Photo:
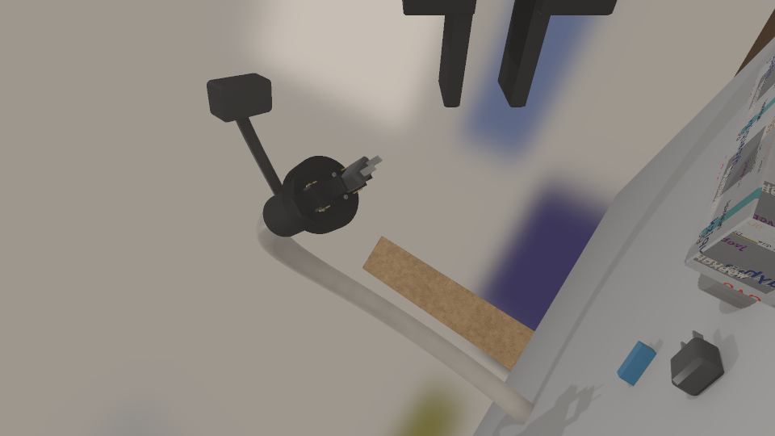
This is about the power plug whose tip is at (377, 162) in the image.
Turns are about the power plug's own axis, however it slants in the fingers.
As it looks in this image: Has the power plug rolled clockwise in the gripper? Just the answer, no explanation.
no
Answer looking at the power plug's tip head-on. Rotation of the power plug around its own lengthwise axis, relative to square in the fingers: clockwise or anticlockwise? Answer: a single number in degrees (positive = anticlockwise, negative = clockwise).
21
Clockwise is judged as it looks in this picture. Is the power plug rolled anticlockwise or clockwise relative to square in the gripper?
anticlockwise
